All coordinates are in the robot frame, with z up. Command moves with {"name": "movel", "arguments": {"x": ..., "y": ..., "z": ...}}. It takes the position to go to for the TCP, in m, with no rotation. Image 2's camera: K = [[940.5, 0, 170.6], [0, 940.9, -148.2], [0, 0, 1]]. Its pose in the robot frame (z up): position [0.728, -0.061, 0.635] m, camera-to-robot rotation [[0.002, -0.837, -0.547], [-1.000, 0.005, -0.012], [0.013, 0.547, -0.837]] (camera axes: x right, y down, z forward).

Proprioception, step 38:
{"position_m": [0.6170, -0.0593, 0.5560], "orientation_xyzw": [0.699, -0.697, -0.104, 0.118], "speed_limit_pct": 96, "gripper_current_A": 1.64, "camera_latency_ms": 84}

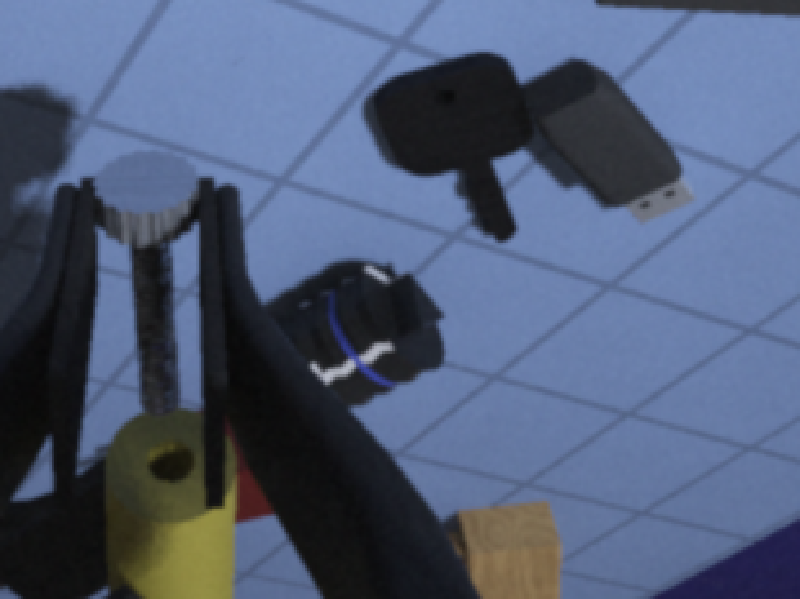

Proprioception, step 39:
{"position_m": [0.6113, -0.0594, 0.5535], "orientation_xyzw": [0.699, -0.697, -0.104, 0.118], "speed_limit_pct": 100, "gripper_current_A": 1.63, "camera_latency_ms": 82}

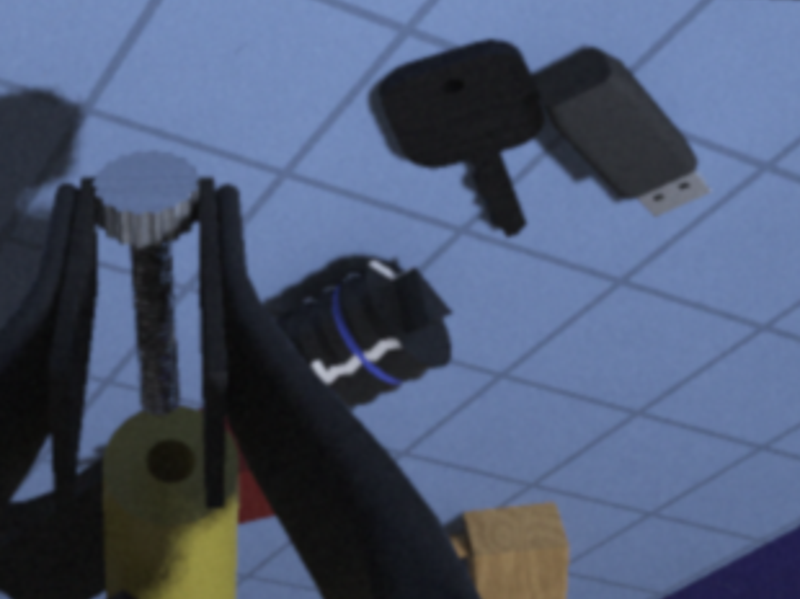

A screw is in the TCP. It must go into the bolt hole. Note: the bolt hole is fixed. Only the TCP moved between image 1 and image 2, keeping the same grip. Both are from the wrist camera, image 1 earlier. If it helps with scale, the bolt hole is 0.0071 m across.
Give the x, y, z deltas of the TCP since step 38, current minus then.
[-0.0057, -0.0001, -0.0025]
